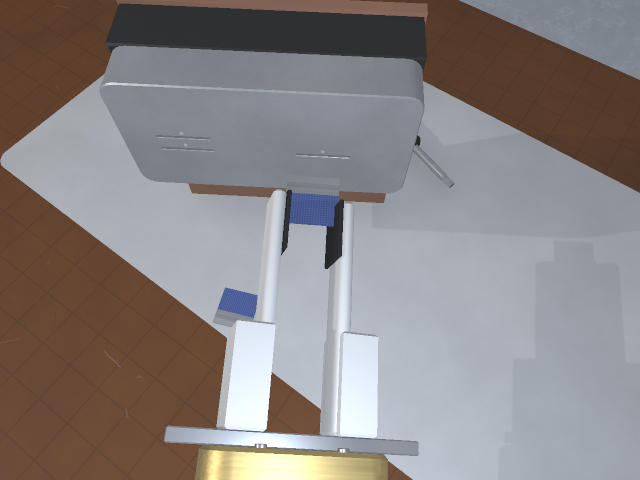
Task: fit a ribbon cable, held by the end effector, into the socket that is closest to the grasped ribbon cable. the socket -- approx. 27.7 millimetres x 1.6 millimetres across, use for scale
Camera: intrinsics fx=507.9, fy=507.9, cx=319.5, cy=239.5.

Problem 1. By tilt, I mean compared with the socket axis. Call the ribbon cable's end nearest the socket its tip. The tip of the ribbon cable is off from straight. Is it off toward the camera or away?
toward
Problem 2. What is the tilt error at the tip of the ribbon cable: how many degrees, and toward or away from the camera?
4° toward the camera
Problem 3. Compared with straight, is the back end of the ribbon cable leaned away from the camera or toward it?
Away from the camera
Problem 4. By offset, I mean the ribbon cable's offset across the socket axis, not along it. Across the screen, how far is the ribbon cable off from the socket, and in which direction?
4 mm to the left
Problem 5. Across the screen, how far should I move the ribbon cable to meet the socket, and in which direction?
4 mm to the right
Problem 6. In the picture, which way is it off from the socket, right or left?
left
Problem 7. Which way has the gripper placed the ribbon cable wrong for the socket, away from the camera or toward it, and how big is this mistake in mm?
Away from the camera, 3 mm.
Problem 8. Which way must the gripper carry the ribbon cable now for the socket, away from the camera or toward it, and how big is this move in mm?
Toward the camera, 3 mm.
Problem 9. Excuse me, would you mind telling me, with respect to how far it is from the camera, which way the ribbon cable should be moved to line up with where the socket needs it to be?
Nearer the camera
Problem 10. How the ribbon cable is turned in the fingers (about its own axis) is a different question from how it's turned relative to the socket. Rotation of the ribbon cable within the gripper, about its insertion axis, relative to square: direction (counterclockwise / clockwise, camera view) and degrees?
counterclockwise, 15°
